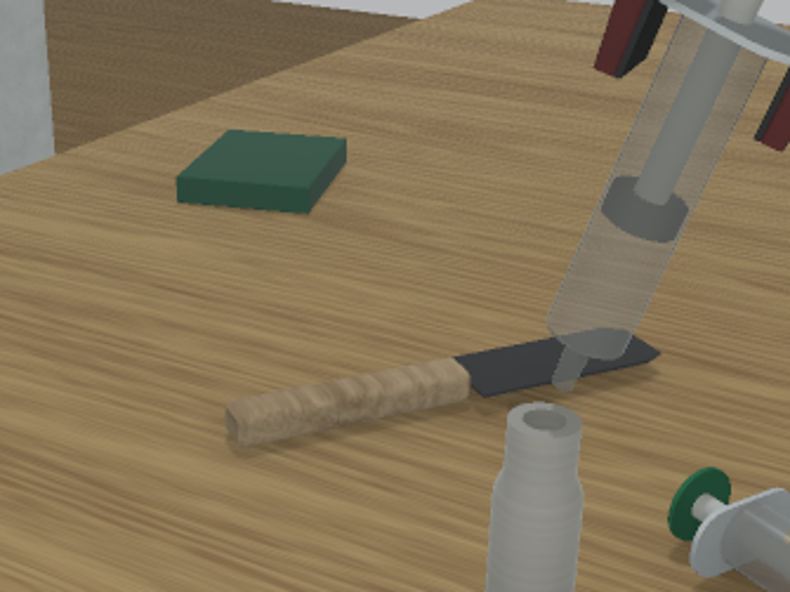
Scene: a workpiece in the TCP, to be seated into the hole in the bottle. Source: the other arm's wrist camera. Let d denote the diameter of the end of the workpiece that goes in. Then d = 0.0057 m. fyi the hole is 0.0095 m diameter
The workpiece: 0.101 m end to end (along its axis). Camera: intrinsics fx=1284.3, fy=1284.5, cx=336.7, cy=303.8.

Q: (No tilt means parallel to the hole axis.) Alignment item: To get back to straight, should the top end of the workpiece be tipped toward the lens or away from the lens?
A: The top end should be tipped 4° away from the lens.
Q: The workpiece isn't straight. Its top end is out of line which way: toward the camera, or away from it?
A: toward
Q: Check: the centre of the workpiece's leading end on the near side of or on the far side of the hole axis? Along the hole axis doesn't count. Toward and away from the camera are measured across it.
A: Far side
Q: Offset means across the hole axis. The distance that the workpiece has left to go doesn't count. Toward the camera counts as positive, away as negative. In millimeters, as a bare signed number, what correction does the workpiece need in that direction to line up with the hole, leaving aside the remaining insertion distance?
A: 8.2
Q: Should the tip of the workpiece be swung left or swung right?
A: It should be swung right.
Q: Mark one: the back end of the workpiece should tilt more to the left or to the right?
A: left
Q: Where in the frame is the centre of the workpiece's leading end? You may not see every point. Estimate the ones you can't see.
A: (561, 385)
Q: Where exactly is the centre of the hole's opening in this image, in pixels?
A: (544, 419)
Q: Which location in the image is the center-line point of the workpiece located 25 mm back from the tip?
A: (606, 290)
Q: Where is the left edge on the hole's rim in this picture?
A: (522, 417)
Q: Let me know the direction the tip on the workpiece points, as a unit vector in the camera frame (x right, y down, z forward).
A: [-0.28, 0.82, 0.50]
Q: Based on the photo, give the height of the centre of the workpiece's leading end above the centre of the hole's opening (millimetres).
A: 4.5
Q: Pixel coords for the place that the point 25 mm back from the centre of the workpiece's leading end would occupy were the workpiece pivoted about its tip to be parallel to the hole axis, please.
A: (571, 279)
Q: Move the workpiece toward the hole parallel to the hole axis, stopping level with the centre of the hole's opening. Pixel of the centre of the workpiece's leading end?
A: (559, 403)
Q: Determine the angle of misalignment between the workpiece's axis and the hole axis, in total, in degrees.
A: 17
